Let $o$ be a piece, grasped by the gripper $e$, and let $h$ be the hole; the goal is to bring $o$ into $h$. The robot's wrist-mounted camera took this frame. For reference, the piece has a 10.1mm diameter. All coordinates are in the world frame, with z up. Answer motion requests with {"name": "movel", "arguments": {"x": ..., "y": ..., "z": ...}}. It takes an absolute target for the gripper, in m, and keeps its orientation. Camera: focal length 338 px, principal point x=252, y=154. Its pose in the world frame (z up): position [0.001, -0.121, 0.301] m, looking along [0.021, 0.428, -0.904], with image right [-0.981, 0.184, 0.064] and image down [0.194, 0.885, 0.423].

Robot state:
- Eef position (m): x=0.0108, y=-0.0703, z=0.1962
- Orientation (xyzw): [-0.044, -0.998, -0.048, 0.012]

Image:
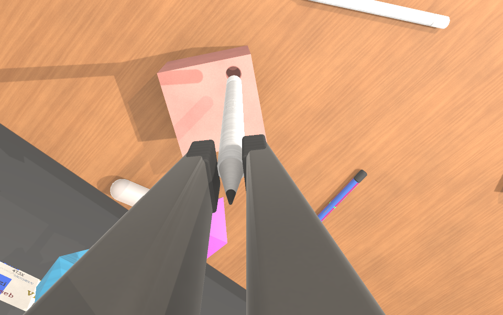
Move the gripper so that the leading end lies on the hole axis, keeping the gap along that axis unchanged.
{"name": "movel", "arguments": {"x": 0.0111, "y": -0.0704, "z": 0.1962}}
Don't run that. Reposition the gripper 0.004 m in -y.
{"name": "movel", "arguments": {"x": 0.0108, "y": -0.0743, "z": 0.1962}}
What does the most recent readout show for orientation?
[-0.044, -0.998, -0.048, 0.012]
